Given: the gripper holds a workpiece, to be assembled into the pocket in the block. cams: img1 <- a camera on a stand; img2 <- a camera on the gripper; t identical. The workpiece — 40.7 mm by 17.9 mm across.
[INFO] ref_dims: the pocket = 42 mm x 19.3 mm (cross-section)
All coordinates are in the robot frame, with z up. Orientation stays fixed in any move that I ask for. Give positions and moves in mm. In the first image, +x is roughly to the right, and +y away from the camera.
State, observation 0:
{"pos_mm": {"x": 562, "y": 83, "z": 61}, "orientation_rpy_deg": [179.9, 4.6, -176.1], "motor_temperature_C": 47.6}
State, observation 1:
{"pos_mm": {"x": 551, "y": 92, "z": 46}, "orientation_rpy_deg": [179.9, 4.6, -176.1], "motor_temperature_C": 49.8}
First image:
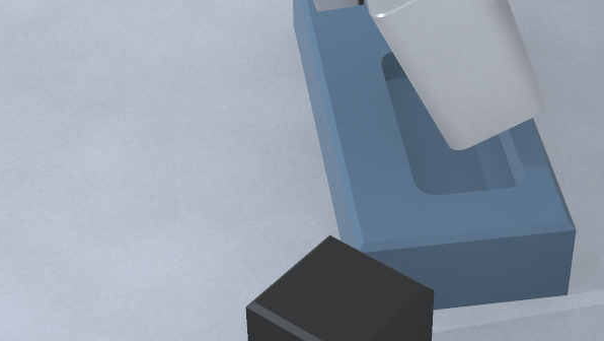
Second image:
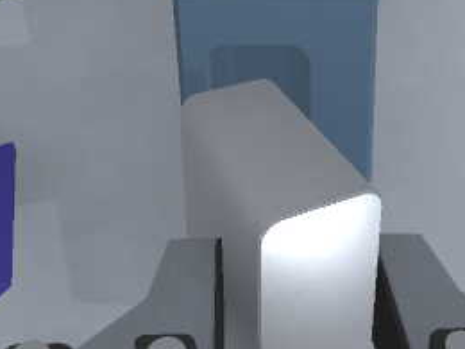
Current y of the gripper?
92
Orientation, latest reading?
[179.9, 4.6, -176.1]
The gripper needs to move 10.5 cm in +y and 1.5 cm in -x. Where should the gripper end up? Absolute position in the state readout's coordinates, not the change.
{"x": 536, "y": 197, "z": 46}
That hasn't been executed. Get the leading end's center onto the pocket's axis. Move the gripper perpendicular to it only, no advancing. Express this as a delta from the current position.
{"x": -5, "y": -3, "z": 0}
